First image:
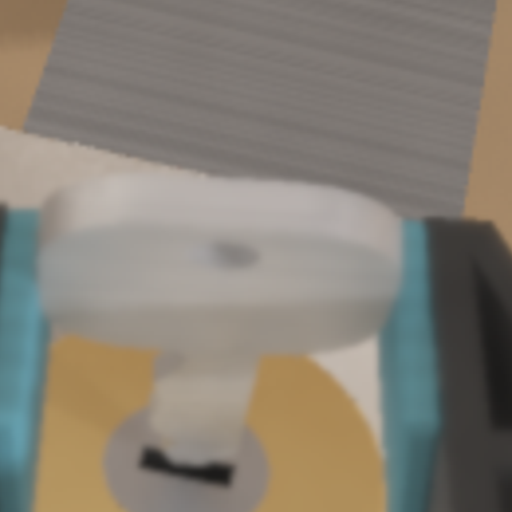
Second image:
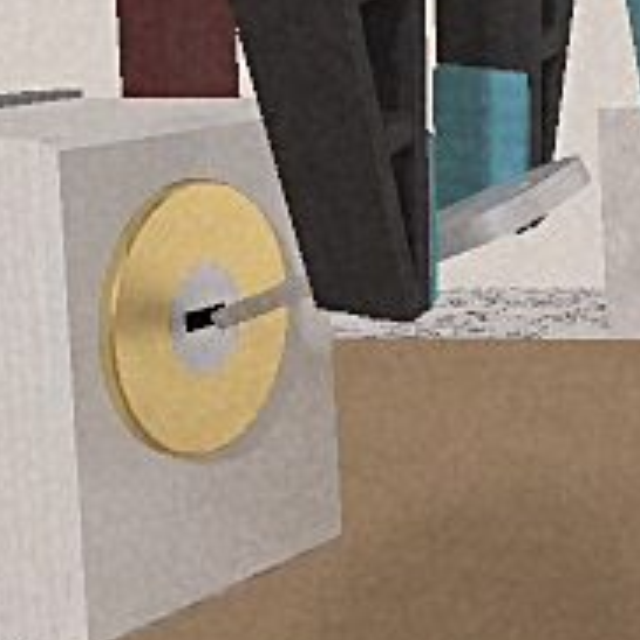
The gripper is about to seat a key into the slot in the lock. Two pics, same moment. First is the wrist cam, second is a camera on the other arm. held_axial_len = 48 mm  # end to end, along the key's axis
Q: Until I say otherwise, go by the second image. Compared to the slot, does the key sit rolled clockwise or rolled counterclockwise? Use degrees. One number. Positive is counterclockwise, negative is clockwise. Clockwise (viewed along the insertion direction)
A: +11
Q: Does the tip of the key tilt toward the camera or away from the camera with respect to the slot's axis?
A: away
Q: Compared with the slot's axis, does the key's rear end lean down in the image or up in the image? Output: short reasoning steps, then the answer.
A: Tip at (219, 318)
30 mm back along its center line: (422, 239)
If it were straight, that would be at (443, 335)
The difference has a component of 94.0 px up in the image
At about 9.56 px/mm, that's 94.0 / 9.56 = 9.8 mm
Its rear end leans asin(9.8 / 30) = 19° that way, so its tip points down in the image
=> up
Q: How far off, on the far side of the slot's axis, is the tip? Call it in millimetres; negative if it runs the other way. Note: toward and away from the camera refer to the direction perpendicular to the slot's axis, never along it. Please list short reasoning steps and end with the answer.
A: The second image: tip at (219, 318), slot at (205, 317)
The first image: tip at (189, 452), slot at (186, 467)
Let g be the gap along the axis, d the offset away from the second image's camera, and s the offset downward in the second image
s ≈ 0.0 mm
In the second image it looks 1.5 mm out along the axis: 0.78 g + 0.63 d = 1.5
In the first image it looks 0.0 mm across the axis (right is positive): -0.96 d + 0.28 s = 0.0
Solving: g = 1.9 mm, d = 0.0 mm
=> 0.0
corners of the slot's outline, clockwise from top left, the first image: (143, 445), (235, 465), (230, 489), (137, 468)
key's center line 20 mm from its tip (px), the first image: (202, 369)
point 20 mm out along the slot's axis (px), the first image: (216, 301)
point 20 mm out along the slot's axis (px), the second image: (349, 328)
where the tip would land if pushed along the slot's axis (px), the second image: (205, 317)
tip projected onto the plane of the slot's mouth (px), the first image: (186, 466)
